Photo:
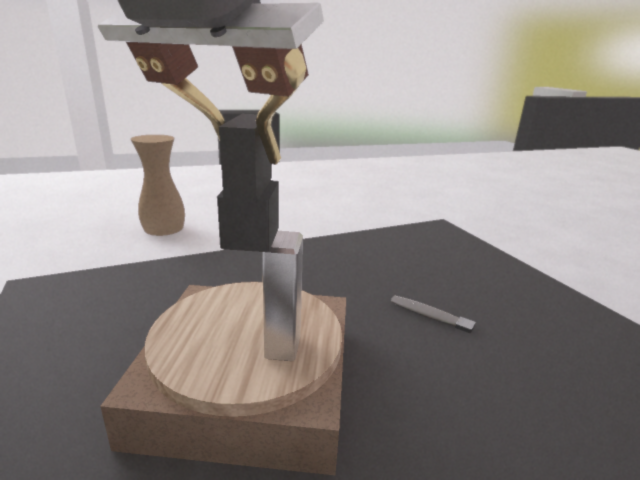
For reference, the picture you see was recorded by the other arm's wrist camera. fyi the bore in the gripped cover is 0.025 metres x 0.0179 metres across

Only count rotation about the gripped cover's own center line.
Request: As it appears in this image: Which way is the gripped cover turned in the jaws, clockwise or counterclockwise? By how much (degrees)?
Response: Counterclockwise, 27 deg
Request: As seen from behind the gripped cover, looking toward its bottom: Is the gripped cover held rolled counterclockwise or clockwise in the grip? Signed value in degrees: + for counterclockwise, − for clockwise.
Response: 27
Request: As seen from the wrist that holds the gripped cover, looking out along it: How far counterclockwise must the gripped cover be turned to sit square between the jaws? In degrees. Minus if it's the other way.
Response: -27
